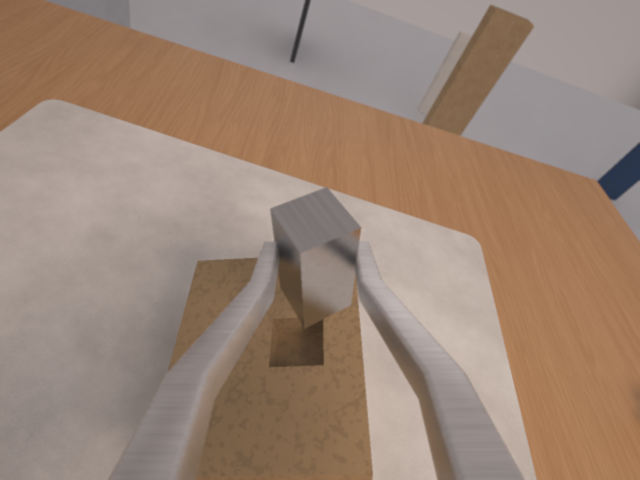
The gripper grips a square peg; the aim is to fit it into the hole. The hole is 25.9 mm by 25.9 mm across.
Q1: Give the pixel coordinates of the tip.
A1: (315, 296)
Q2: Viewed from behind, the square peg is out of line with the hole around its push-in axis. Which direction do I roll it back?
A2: Clockwise
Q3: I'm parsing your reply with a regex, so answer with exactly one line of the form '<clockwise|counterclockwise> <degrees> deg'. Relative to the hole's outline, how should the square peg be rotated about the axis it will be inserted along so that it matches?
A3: clockwise 29 deg
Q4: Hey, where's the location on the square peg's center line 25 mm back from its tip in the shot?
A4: (314, 263)
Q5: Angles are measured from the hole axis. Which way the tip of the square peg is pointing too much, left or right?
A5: It points too much to the left.
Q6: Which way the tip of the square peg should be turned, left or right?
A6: It should be turned to the right.
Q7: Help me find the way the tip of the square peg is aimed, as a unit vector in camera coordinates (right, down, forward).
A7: [0.00, 0.64, 0.77]
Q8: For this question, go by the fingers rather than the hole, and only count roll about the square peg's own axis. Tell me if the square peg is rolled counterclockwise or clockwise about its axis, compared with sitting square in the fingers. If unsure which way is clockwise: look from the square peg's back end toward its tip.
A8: counterclockwise
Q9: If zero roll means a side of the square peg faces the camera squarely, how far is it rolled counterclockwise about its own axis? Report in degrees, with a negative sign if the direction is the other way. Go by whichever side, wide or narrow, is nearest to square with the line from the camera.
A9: 29
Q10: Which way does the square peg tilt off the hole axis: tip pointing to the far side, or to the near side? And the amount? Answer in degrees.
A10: far side, 3 deg
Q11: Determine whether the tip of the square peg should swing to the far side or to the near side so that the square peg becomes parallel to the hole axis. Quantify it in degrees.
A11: near side, 3 deg
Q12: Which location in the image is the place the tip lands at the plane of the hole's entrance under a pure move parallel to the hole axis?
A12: (319, 324)
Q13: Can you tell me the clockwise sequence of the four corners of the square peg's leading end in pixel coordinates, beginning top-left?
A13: (280, 287), (324, 267), (351, 305), (304, 328)
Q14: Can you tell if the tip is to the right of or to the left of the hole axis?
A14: right
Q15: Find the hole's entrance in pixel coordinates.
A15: (297, 340)
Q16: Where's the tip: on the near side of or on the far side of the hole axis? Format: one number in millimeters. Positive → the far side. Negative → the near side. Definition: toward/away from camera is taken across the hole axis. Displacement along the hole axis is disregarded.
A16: 5.9
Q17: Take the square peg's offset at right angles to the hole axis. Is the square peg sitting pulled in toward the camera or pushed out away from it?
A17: Pushed out away from the camera, 5.9 mm.
